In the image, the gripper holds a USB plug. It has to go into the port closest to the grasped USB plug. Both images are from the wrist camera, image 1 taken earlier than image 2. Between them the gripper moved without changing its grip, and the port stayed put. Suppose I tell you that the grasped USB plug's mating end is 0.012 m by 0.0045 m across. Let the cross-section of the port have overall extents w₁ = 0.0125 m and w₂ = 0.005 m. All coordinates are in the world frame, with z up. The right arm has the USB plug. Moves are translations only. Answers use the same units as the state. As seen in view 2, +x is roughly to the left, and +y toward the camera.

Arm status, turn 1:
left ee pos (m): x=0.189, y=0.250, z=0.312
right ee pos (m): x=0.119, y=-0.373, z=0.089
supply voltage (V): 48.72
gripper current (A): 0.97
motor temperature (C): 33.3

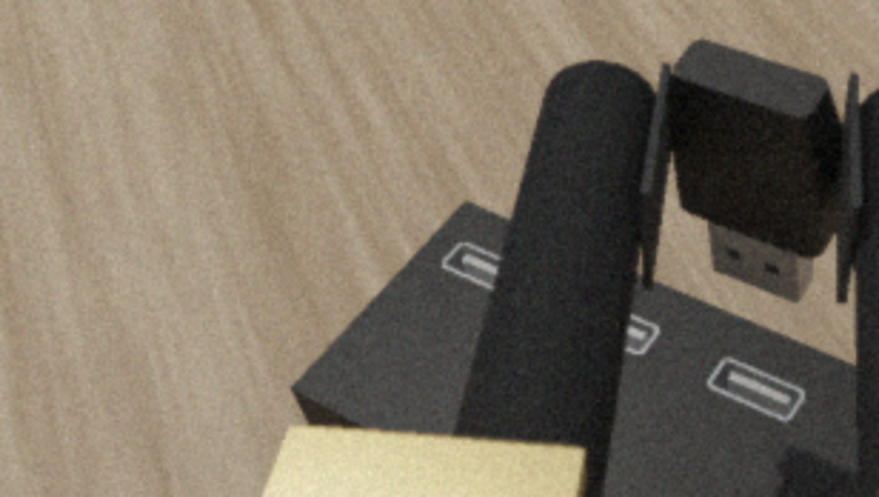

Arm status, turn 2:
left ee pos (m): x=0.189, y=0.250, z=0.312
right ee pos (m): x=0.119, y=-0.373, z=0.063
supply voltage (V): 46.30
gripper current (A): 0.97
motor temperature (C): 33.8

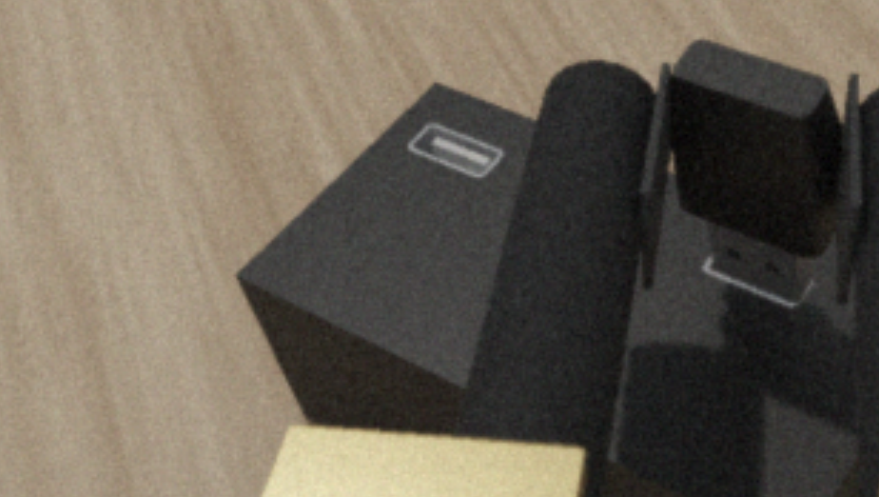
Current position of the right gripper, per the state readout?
x=0.119, y=-0.373, z=0.063
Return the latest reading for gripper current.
0.97 A
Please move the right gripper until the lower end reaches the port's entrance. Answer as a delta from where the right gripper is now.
x=0.001, y=-0.003, z=-0.004
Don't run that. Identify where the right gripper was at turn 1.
x=0.119, y=-0.373, z=0.089
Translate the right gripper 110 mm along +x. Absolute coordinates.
x=0.229, y=-0.373, z=0.063
